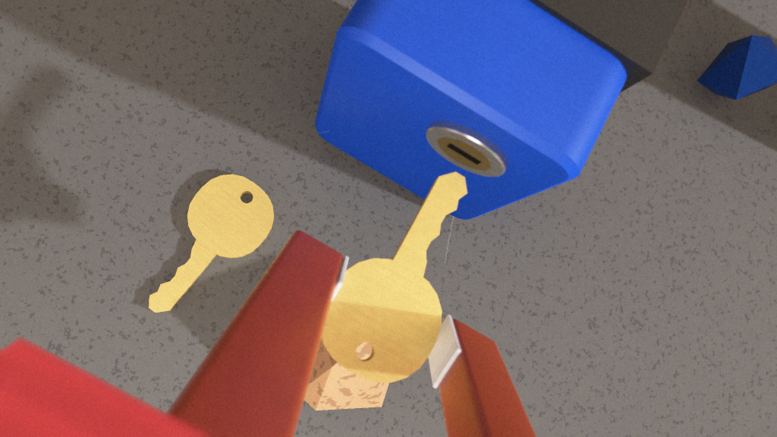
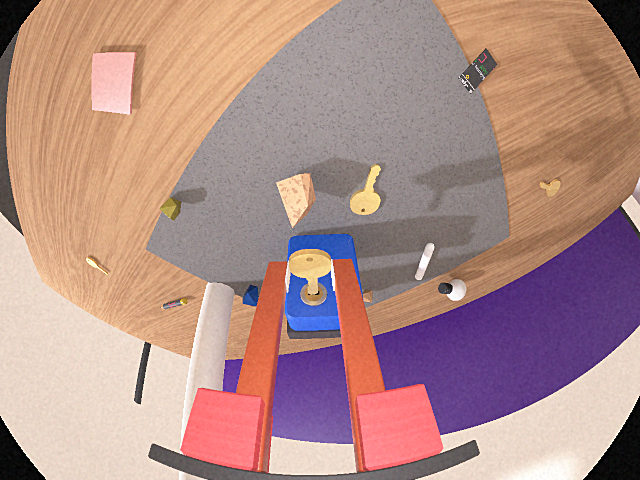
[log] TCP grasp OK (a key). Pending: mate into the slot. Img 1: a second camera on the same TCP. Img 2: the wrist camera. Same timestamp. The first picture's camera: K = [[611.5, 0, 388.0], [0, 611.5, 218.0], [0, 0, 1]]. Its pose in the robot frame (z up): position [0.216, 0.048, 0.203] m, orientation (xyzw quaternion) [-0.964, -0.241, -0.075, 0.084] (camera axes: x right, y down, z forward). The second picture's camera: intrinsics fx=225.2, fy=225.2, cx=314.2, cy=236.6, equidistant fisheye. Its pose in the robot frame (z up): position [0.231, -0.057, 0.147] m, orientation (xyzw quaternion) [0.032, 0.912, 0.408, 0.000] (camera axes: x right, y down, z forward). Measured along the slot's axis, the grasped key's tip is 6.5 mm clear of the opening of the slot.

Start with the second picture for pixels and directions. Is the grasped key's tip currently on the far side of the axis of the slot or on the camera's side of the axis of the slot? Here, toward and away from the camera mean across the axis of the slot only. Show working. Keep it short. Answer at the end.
The second picture: leading end at [312, 293], slot at [313, 293]
The first picture: leading end at [458, 175], slot at [464, 153]
Let g be the gap along the axis, d the offset away from the second picture's camera, and s the offset to the right in the second picture
s ≈ -0.9 mm
In the second picture it looks 0.1 mm out along the axis: 0.46 g + 0.89 d + 0.01 s = 0.1
In the first picture it looks 5.0 mm out along the axis: 0.94 g + 0.34 d - 0.04 s = 5.0
Solving: g = 6.4 mm, d = -3.2 mm
Answer: Camera's side
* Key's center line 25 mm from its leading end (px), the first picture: [407, 269]
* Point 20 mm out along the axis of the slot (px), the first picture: [425, 225]
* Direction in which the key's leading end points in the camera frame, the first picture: [0.48, -0.86, 0.20]
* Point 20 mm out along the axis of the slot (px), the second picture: [312, 279]
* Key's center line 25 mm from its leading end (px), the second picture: [311, 275]
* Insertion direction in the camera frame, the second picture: [0.03, 0.67, 0.75]
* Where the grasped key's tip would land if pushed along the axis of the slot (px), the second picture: [312, 296]
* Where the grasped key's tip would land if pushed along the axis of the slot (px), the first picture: [471, 152]
